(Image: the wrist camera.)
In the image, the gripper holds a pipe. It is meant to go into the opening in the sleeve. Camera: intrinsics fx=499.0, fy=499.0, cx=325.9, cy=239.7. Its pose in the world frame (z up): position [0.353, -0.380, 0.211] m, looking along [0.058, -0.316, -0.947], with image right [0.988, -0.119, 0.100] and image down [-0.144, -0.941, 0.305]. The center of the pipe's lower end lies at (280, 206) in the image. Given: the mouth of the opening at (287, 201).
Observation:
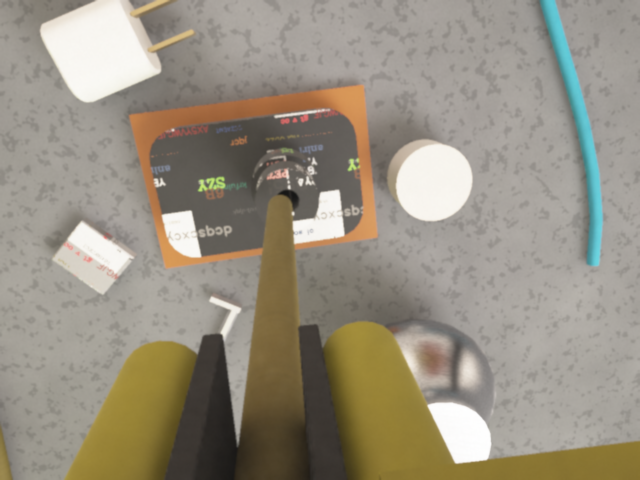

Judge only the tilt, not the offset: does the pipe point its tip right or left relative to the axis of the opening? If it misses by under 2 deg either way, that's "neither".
neither

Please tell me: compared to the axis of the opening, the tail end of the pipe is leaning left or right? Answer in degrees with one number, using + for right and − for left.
-1

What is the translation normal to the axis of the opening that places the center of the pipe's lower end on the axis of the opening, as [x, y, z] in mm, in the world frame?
[2.4, -0.6, 0.0]

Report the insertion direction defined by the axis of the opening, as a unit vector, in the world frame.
[0.00, 0.00, -1.00]

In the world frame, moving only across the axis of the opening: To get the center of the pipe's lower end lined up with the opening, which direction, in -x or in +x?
+x

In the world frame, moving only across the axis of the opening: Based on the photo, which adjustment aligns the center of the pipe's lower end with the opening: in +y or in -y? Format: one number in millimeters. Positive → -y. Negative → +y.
+0.6

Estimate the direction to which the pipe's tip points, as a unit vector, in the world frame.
[0.02, 0.00, -1.00]

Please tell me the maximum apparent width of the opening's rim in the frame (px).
24 px

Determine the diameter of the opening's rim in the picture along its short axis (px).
24 px

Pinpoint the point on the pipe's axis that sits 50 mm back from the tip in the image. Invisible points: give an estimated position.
(278, 262)

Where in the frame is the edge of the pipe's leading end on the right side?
(292, 206)

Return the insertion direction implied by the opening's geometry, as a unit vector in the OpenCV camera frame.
[-0.10, -0.30, 0.95]

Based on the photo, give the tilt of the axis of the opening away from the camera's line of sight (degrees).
13 deg

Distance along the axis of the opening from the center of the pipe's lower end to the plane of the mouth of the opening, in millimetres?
Can't tell exactly from nearly end-on: probably 0 to 13 mm. A look from the side would settle it.

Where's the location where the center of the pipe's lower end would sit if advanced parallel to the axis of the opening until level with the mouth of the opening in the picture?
(279, 200)
